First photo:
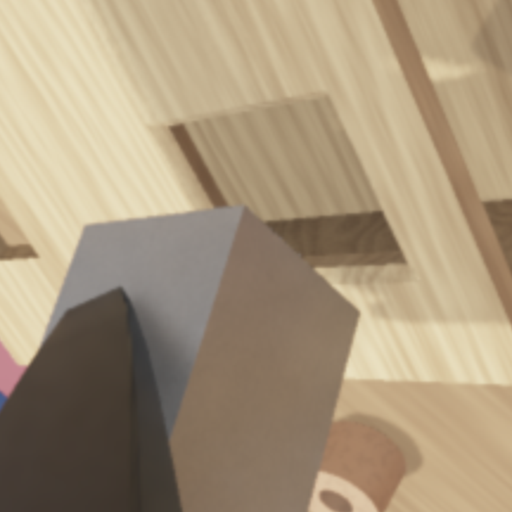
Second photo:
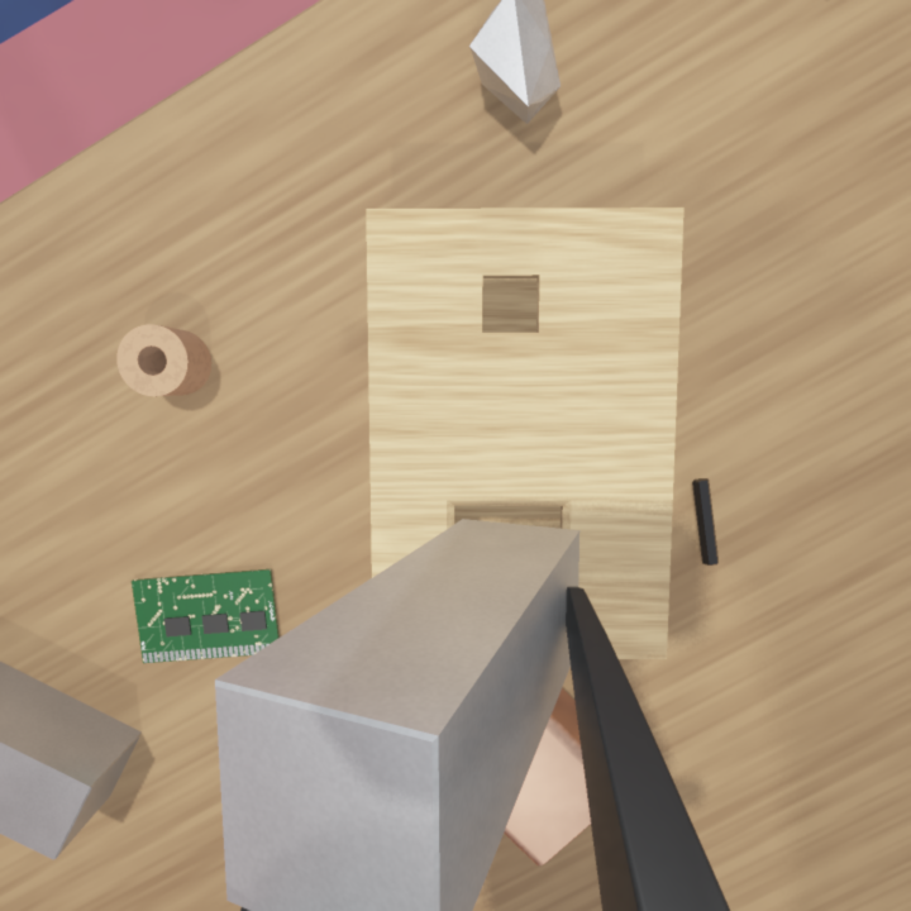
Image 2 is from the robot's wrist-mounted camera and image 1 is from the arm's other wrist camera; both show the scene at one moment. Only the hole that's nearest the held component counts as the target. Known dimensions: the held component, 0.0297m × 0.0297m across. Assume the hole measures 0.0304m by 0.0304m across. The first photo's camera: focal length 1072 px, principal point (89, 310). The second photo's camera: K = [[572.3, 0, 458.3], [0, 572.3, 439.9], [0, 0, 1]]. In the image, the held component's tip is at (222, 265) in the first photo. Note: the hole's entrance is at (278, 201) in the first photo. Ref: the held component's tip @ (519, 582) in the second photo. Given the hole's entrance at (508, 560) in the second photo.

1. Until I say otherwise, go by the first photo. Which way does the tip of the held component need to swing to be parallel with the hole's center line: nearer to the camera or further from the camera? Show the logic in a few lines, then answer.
If it were straight, the held component would be seen about 53° from end-on
It's seen about 66° from end-on
Its back end leans 66 - 53 = 13° further from the camera, so its tip points nearer to the camera
So: Further
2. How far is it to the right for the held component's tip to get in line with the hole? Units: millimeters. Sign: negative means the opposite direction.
1.1
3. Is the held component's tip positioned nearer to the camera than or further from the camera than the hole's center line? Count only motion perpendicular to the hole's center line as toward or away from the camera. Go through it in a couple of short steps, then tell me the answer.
The first photo: tip at (222, 265), hole at (278, 201)
The second photo: tip at (519, 582), hole at (508, 560)
Let g be the gap along the axis, d the offset away from the first photo's camera, and s the offset to the right in the first photo
s ≈ -1.1 mm
In the first photo it looks 12.2 mm out along the axis: 0.75 g + 0.66 d = 12.2
In the second photo it looks 5.6 mm out along the axis: 0.31 g - 0.87 d + 0.38 s = 5.6
Solving: g = 17.0 mm, d = -0.9 mm
So: Nearer
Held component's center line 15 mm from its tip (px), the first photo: (192, 358)
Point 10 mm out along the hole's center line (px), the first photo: (248, 241)
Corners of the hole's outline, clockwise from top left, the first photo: (161, 133), (322, 103), (402, 272), (243, 279)
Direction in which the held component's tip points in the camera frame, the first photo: [0.32, -0.89, 0.33]
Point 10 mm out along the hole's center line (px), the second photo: (511, 572)
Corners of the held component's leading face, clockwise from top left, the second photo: (465, 520), (578, 531), (575, 646), (465, 627)
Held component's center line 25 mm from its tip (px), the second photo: (486, 622)
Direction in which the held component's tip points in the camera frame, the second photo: [0.37, -0.11, 0.92]
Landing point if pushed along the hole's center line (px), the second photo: (513, 560)
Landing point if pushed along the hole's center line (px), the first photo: (275, 193)
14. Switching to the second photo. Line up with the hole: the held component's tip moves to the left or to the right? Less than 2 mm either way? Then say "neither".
neither
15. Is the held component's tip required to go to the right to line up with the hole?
No
